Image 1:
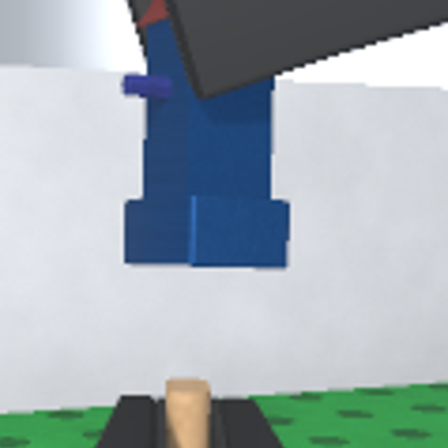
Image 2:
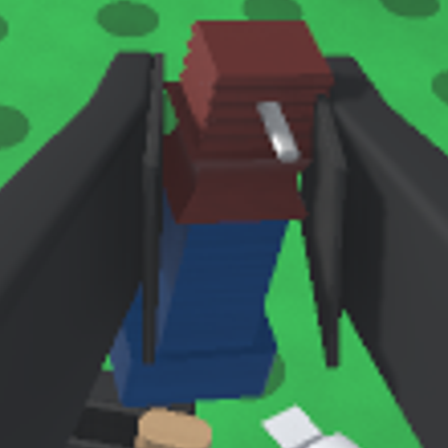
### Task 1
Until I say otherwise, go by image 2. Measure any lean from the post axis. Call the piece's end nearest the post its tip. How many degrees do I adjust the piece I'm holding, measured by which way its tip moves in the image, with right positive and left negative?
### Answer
6.0°
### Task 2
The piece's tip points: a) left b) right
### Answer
a
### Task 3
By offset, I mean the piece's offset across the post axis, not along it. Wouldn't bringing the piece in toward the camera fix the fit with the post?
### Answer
No
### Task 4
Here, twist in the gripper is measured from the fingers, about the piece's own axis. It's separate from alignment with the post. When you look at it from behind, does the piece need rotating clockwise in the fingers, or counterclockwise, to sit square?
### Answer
clockwise
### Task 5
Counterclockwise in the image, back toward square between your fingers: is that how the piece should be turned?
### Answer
No
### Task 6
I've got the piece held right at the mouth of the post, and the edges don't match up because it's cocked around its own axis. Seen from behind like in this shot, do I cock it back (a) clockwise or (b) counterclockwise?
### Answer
a
